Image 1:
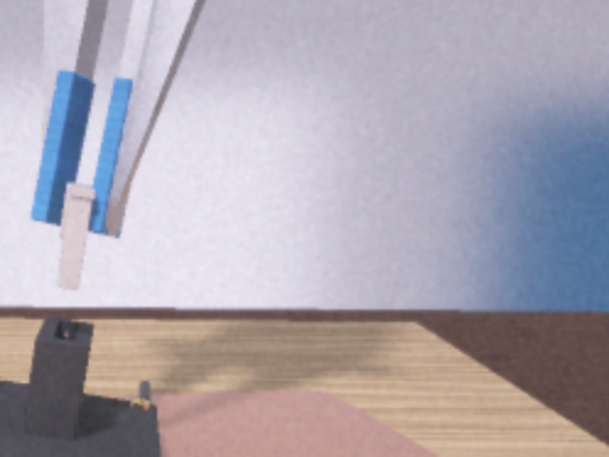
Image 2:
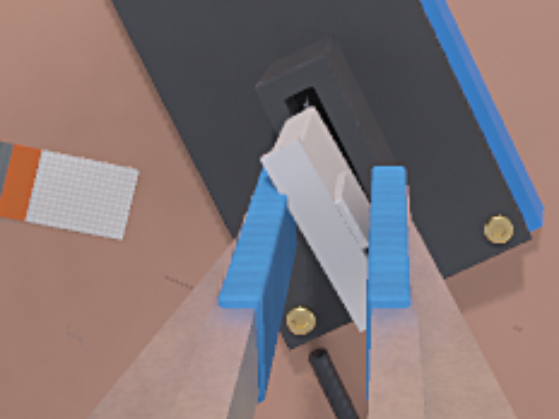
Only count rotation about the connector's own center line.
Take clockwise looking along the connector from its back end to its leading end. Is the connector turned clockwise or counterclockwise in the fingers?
Counterclockwise
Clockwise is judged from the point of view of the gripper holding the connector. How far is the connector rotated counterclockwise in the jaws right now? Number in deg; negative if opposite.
29
